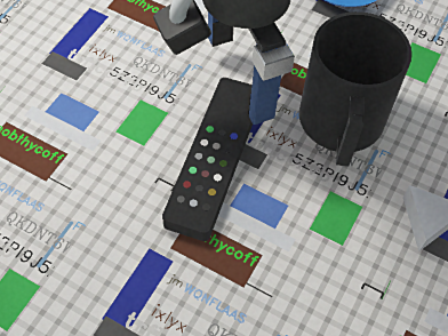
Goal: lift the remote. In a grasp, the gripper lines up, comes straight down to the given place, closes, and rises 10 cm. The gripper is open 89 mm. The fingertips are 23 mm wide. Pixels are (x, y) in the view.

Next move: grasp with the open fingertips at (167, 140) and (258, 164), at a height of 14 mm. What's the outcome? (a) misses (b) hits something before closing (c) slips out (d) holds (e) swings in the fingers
d
